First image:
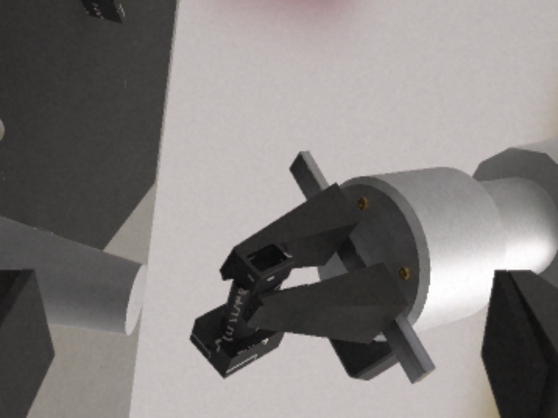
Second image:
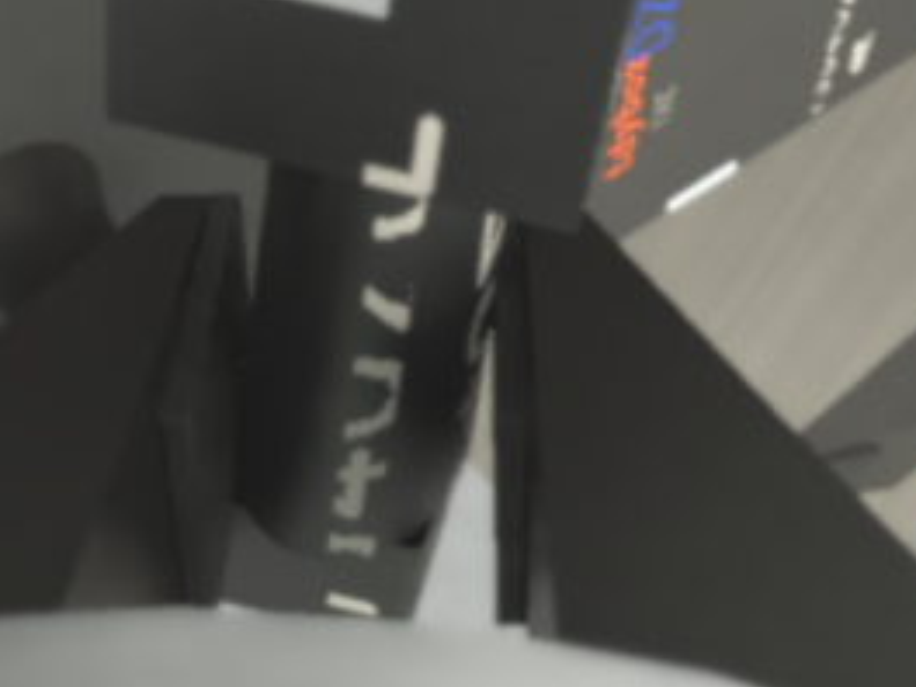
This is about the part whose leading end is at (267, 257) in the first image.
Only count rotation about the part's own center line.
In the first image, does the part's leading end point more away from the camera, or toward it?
toward
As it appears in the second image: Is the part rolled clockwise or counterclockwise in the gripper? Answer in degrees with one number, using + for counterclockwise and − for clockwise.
-12
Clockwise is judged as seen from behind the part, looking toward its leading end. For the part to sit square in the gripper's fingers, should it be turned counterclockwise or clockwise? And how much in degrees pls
12 degrees counterclockwise
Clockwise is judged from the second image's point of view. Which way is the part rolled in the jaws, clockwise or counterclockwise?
clockwise
